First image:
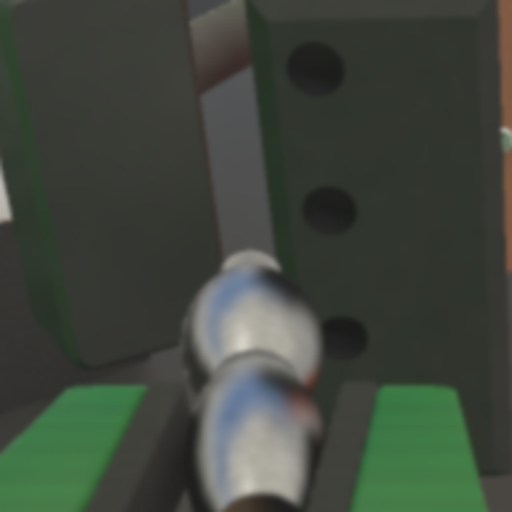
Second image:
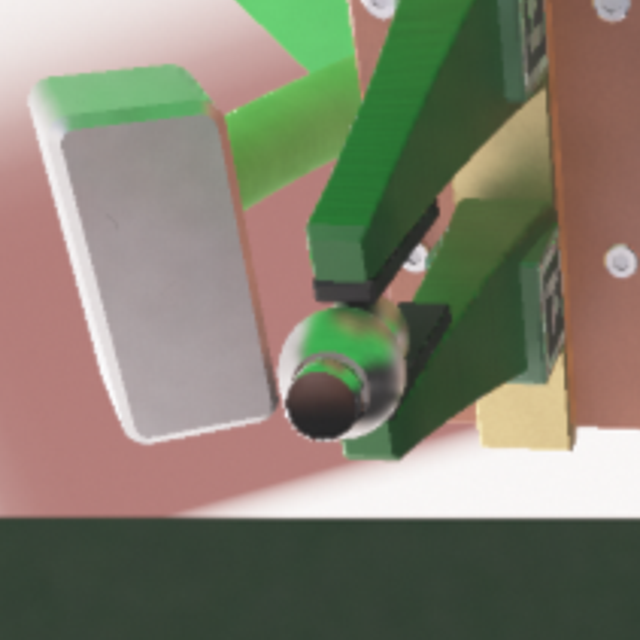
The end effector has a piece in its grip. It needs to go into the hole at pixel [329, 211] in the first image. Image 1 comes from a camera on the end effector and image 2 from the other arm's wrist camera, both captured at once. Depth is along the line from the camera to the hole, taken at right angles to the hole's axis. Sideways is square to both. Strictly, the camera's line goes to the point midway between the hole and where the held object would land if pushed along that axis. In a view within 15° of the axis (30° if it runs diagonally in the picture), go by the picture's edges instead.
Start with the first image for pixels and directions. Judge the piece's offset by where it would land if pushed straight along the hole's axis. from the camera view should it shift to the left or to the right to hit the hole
to the right
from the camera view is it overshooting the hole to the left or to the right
to the left
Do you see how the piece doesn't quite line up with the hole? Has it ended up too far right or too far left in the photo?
It's ended up too far left.
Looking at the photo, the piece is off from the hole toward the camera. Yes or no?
Yes
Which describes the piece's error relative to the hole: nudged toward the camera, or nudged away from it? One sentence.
It's nudged toward the camera.
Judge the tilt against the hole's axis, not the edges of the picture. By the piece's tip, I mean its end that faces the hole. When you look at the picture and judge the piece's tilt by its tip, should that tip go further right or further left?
The tip should go further right.
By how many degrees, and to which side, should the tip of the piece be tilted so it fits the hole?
6° to the right
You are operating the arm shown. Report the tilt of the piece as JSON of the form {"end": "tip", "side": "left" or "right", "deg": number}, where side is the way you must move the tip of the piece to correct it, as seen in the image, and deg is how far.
{"end": "tip", "side": "right", "deg": 6}
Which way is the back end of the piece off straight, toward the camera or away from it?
Toward the camera, by 9°.
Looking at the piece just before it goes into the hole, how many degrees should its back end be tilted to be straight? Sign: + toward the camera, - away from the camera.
-9°
